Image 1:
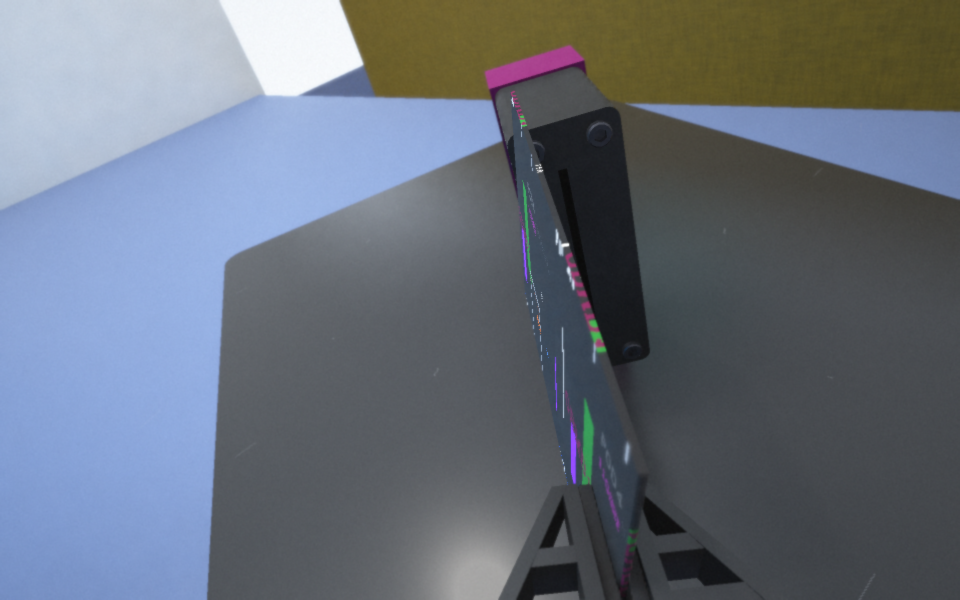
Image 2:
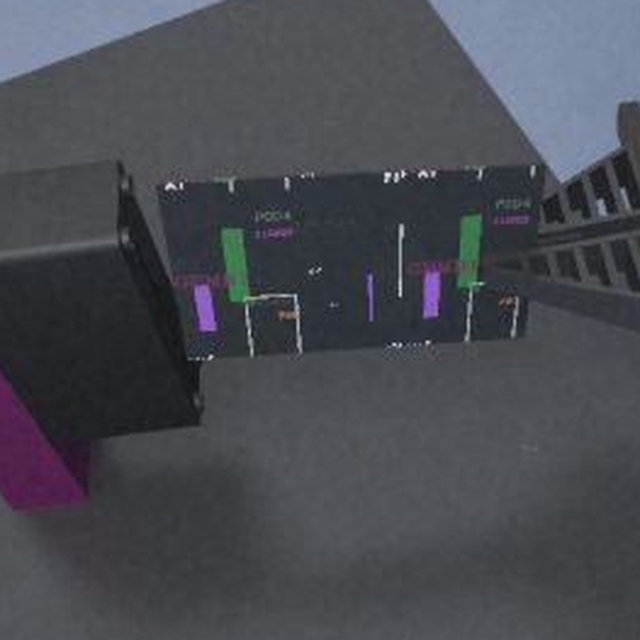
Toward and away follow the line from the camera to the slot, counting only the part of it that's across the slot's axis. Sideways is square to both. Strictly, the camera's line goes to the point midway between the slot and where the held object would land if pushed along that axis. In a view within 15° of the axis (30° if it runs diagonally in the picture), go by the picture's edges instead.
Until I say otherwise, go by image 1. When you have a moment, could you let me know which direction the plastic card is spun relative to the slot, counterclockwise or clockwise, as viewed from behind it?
Clockwise

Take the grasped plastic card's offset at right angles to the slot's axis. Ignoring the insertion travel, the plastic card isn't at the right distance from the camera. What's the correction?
Move it farther from the camera.

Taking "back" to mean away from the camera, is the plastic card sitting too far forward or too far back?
too far forward

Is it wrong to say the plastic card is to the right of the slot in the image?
Yes

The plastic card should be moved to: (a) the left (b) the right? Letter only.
b

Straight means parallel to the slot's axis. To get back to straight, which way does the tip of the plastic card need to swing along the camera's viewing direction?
Away from the camera

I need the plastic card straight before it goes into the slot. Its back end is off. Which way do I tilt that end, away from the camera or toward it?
Toward the camera.
